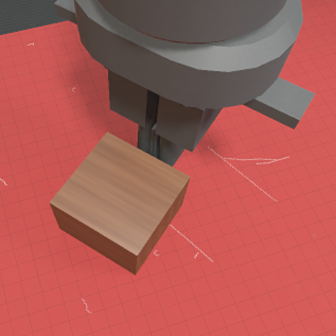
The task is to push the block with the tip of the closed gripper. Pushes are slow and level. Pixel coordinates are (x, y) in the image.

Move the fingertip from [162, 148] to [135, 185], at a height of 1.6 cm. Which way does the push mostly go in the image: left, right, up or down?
down

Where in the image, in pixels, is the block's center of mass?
[121, 204]

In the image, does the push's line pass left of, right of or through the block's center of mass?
Through it

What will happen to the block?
It slides along with almost no turn.
